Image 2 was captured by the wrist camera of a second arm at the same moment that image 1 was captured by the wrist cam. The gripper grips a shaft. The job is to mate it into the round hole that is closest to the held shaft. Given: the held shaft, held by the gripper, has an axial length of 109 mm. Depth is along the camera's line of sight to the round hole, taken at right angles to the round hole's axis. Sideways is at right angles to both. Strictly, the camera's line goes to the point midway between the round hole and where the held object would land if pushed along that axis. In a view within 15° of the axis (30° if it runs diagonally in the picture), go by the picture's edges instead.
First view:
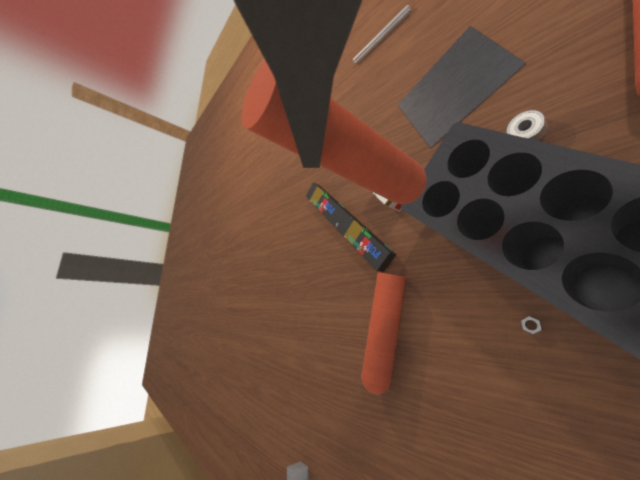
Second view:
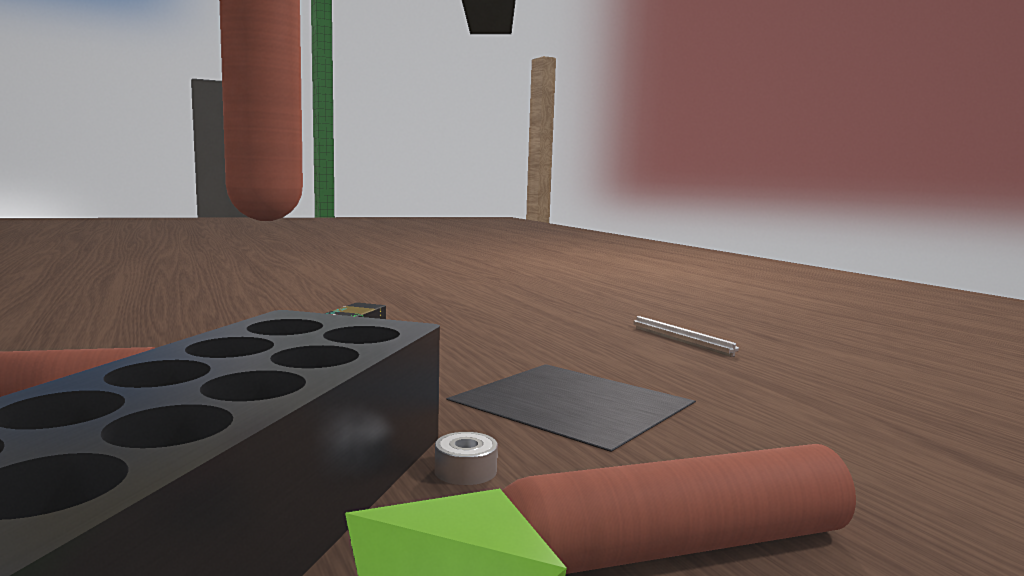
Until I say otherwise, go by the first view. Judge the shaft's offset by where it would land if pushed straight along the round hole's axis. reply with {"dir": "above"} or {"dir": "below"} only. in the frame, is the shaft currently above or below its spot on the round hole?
{"dir": "below"}
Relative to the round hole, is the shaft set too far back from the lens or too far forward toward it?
Too far forward toward the lens, 5.8 mm.
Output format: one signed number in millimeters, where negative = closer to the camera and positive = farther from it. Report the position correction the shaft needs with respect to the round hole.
5.8
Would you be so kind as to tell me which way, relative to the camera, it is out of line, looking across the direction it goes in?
Toward the camera
